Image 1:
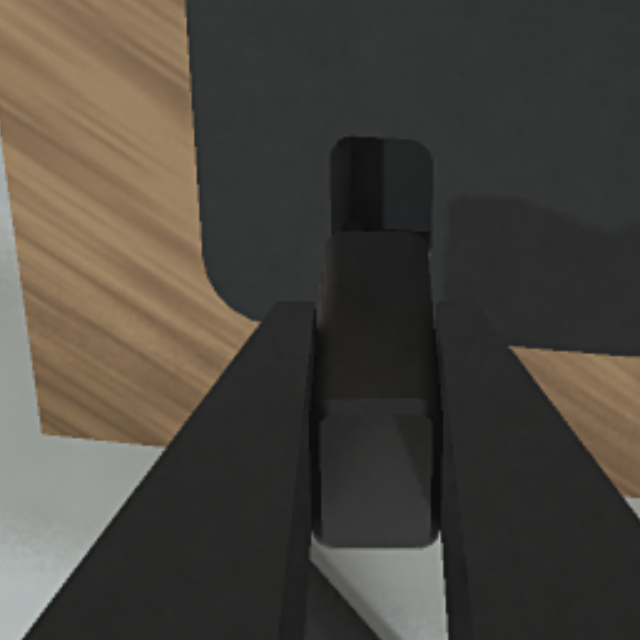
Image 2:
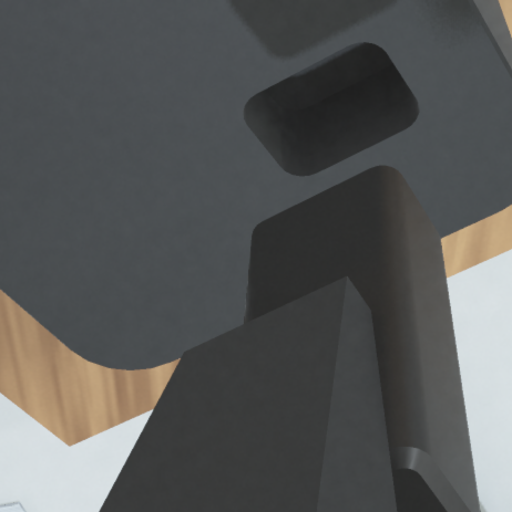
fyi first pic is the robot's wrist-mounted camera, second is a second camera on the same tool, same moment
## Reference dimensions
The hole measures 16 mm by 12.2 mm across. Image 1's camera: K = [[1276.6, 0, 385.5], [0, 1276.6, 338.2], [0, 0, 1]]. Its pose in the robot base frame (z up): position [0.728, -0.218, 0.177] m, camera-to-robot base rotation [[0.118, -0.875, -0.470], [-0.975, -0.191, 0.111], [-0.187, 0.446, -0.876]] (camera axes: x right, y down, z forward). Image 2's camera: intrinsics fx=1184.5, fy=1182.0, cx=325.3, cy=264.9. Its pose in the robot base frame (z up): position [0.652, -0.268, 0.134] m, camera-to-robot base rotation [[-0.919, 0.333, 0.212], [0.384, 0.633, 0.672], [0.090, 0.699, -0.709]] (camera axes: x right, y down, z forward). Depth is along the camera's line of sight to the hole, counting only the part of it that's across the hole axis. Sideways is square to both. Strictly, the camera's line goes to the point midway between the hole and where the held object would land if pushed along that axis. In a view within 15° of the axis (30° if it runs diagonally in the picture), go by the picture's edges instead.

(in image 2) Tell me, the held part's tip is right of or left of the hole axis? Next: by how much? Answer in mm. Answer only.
0.4 mm left
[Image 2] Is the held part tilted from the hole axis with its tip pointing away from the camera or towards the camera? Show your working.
If it were straight, the held part would be seen about 43° from end-on
It's seen about 33° from end-on
Its back end leans 43 - 33 = 10° towards the camera, so its tip points away from the camera
=> away
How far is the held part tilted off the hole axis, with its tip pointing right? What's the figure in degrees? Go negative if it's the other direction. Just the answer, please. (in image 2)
4
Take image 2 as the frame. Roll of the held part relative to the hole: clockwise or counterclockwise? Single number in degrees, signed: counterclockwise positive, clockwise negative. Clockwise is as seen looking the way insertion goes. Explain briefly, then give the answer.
Across its tip, its midline runs from [284, 264] to [410, 204]
Matched to the hole, that would run from [284, 264] to [410, 204]
So it's rolled about 0°
=> 0
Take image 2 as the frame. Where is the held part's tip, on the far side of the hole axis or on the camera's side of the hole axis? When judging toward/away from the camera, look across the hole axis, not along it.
camera's side
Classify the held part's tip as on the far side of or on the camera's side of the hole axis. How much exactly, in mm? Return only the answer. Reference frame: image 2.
3.9 mm to the camera's side
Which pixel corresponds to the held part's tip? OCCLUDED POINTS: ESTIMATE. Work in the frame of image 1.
[375, 292]
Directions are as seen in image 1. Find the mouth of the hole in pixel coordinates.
[381, 203]
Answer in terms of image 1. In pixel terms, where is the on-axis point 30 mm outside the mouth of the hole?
[322, 312]
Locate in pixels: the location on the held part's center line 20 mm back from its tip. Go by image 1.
[376, 389]
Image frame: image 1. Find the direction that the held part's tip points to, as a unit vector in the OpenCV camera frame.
[-0.01, -0.46, 0.89]
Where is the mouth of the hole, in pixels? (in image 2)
[331, 112]
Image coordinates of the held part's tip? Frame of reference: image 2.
[346, 234]
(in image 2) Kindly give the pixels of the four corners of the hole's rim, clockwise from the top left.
[232, 106], [373, 32], [428, 118], [294, 184]
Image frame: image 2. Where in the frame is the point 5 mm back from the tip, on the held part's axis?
[347, 268]
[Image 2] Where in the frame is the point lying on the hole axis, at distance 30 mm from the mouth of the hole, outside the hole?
[365, 332]
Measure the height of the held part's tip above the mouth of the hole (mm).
22.2
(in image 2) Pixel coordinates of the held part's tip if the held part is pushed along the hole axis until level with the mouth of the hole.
[323, 81]
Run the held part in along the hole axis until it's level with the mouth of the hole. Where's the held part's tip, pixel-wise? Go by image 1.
[412, 214]
